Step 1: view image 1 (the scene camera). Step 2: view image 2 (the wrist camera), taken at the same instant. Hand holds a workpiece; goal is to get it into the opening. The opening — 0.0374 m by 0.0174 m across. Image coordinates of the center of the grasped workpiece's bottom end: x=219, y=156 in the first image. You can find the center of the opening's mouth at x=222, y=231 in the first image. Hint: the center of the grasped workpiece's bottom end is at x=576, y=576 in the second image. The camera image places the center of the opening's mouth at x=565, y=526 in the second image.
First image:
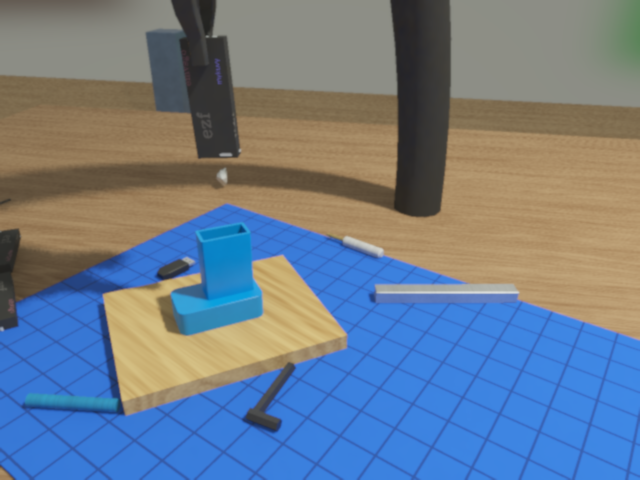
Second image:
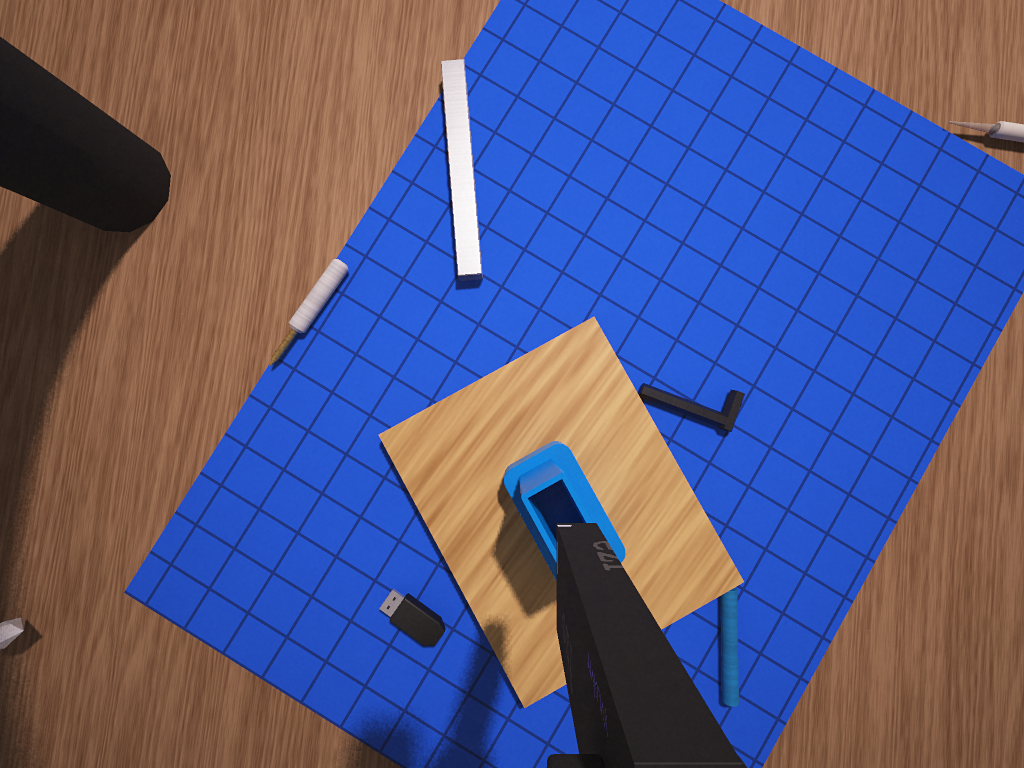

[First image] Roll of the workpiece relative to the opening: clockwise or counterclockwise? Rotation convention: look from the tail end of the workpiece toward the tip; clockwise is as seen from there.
clockwise

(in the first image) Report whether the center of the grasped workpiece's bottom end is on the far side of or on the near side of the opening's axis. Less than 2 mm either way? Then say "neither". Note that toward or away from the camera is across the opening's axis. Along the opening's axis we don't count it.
far side

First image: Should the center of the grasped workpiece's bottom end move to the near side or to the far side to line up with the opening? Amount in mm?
near side, 4.0 mm

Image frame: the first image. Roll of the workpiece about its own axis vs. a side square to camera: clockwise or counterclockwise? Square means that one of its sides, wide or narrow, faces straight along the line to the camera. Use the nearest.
clockwise

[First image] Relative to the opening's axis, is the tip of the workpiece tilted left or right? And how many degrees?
right, 3°

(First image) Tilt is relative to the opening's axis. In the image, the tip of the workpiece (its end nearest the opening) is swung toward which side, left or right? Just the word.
right
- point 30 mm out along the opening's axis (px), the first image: x=220, y=199
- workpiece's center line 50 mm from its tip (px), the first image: x=210, y=91
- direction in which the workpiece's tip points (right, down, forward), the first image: [0.04, 0.88, 0.47]
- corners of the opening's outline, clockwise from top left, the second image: x=527, y=498, x=562, y=478, x=604, y=554, x=569, y=574
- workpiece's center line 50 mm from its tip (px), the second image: x=612, y=684
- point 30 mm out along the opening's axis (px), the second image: x=575, y=546
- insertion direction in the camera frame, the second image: [0.00, 0.05, 1.00]
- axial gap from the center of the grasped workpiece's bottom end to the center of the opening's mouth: 65.5 mm
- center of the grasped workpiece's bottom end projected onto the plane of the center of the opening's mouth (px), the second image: x=555, y=522
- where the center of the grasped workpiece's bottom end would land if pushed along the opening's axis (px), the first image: x=225, y=229

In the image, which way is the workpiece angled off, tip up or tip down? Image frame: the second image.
Tip up
